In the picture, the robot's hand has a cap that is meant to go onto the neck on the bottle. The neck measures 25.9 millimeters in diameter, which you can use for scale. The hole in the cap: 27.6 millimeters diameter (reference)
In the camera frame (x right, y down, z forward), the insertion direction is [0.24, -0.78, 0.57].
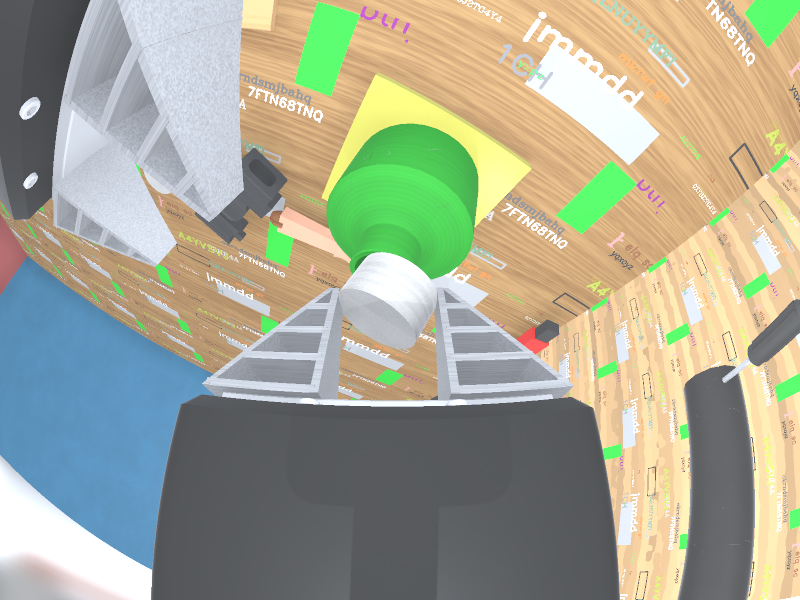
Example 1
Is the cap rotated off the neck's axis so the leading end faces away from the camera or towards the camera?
towards
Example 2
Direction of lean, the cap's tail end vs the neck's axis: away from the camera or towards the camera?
away
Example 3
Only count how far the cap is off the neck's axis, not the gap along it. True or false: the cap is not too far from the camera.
True
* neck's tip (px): (380, 274)
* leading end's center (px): (399, 284)
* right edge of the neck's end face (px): (411, 284)
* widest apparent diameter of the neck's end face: 64 px
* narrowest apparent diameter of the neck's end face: 40 px
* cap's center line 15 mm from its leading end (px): (378, 315)
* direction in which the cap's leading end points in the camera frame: [0.48, -0.73, 0.49]
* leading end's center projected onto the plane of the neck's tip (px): (403, 271)
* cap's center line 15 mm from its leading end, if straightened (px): (389, 317)
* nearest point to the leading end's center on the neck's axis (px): (376, 286)
